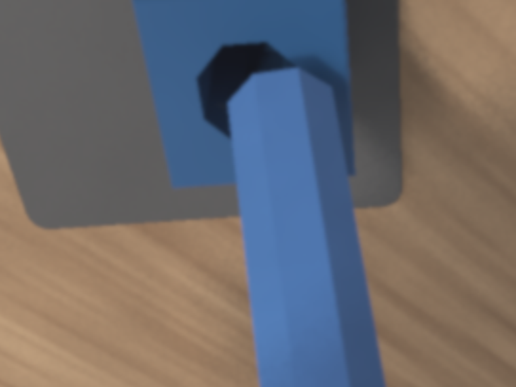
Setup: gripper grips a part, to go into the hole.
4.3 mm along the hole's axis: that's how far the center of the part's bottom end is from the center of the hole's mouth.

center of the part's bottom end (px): [282, 110]
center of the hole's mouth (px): [251, 95]
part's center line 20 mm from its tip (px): [305, 269]
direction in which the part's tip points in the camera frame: [-0.14, -0.89, 0.44]
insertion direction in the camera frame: [-0.03, -0.70, 0.72]
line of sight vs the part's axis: 45°
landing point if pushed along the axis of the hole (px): [283, 92]
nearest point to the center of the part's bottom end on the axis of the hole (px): [249, 113]
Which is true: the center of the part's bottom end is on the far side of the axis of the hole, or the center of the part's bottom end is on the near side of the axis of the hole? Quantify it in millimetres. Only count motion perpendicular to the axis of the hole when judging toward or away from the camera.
0.7 mm to the near side
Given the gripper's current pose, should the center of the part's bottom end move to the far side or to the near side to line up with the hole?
far side
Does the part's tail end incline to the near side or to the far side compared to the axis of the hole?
far side
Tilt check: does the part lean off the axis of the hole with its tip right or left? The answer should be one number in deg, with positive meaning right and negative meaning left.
-9
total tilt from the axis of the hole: 21°
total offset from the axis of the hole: 3.4 mm
